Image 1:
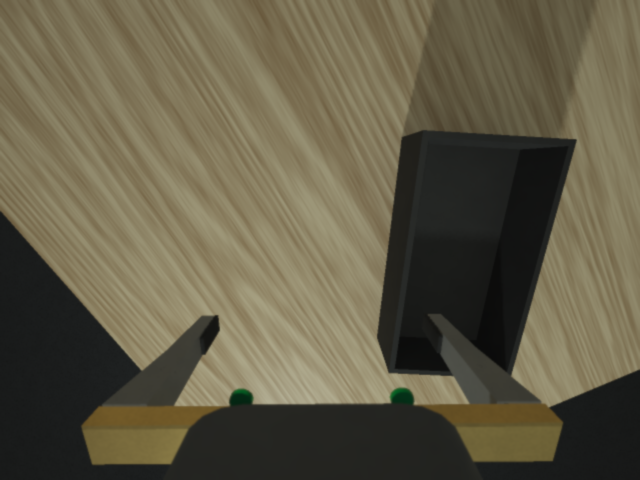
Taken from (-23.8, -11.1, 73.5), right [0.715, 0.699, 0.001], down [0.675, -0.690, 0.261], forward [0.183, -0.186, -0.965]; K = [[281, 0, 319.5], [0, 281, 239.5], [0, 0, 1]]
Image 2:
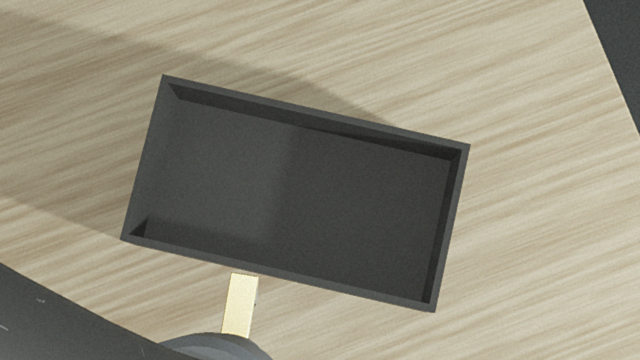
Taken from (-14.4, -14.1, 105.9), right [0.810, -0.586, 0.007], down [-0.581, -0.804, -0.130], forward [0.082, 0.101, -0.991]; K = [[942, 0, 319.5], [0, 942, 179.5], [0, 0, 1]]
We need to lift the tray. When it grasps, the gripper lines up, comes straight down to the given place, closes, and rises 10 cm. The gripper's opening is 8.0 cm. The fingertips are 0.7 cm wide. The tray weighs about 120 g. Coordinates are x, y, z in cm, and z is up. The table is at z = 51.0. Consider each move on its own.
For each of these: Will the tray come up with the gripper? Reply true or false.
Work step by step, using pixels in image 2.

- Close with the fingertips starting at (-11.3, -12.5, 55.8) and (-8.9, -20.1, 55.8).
Open fingertips: (341, 243) and (464, 334)
Their height above the table: 4.8 cm
Way in: clear.
Between the pads: nothing. They close 0.2 cm short of it.
Answer: false

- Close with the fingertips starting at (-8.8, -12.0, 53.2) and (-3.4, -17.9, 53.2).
Open fingertips: (372, 213) and (512, 242)
Their height above the table: 2.2 cm
Way in: clear.
The fingers overlap it by 2.4 cm from their tips.
Width at the pads: 0.3 cm
Once gripped, the pads press on it head-on.
Weight: about 120 g
Center of mass: (297, 197), 8.5 cm horizontally from the middle of where it's gripped
The pads can hold that.
Answer: true
